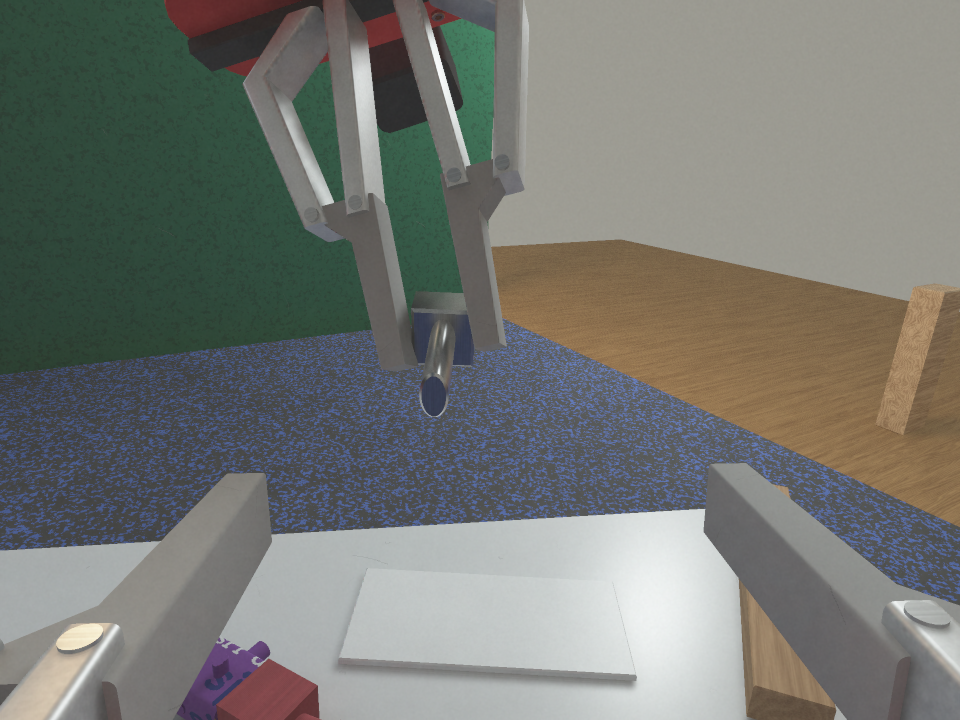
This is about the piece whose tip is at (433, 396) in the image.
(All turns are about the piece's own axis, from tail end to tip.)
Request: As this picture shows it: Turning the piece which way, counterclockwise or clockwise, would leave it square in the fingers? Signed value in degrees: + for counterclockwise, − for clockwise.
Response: 18

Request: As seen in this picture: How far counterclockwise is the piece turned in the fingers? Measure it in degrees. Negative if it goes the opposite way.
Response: -18

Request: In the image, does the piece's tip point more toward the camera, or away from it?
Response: toward

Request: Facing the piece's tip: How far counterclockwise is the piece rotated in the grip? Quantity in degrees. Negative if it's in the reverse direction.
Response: -18

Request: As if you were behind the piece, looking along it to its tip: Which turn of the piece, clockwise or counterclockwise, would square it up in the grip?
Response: clockwise
